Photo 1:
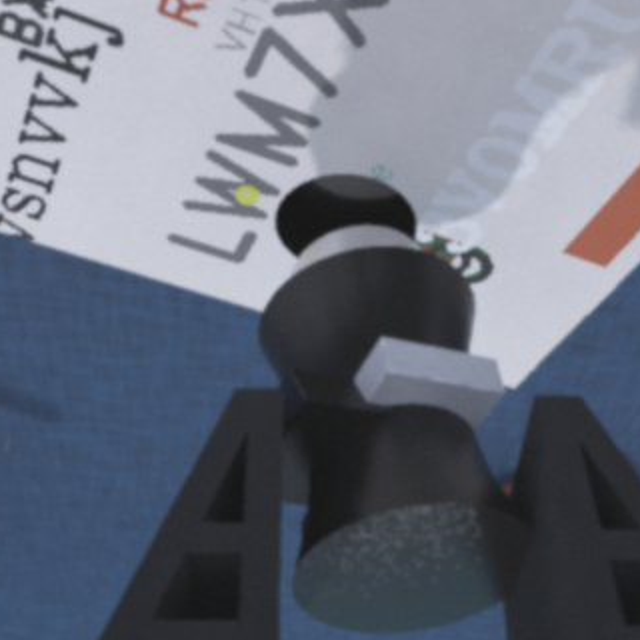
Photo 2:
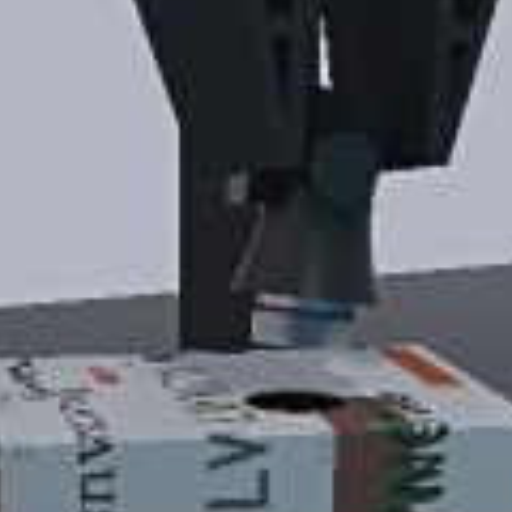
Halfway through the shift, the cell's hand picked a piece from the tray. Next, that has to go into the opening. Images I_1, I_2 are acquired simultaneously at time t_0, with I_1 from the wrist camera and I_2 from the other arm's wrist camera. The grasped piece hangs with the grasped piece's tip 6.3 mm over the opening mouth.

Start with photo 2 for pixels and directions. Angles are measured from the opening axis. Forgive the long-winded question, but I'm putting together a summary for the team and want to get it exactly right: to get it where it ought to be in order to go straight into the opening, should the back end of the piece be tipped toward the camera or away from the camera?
Toward

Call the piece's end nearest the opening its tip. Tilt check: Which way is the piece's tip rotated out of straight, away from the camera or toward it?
The tip is rotated 9° toward the camera.

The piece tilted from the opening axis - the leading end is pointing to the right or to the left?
Left

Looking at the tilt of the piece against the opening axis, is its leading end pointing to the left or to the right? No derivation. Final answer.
Left

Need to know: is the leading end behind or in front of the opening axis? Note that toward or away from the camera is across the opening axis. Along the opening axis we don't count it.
Behind

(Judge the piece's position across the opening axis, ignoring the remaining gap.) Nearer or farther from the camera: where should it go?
nearer
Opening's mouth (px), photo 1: (345, 226)
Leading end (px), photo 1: (358, 274)
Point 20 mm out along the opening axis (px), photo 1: (335, 417)
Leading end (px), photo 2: (299, 346)
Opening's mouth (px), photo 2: (294, 401)
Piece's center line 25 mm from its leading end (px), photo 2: (327, 130)
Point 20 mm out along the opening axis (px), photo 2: (299, 231)
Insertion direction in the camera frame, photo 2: [0.00, 0.94, 0.33]
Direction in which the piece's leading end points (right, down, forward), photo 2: [-0.11, 0.98, 0.19]
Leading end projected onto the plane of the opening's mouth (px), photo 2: (297, 398)
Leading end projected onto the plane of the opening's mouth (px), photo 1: (360, 218)

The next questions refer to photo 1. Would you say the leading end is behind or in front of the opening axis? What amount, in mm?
In front, 1.0 mm

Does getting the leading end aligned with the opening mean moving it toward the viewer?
No
